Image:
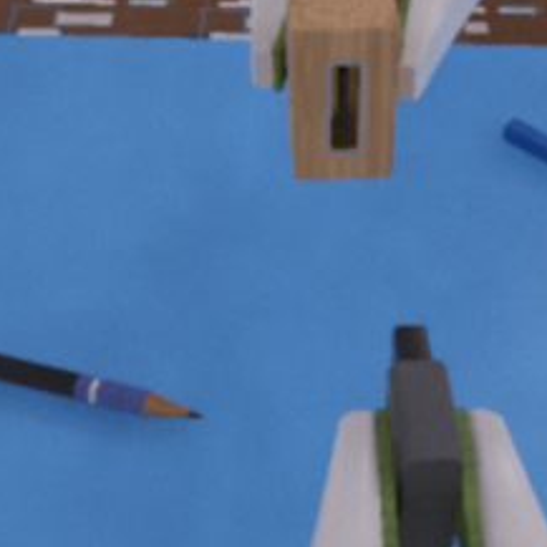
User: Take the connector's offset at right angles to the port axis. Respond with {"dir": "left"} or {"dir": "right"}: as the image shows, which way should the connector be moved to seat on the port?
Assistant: {"dir": "left"}
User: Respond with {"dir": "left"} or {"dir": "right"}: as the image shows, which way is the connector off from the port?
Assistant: {"dir": "right"}
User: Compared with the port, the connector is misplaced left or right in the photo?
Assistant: Right
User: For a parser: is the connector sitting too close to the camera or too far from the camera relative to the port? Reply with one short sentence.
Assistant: It is too close to the camera.
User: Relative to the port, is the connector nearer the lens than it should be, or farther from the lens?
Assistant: Nearer
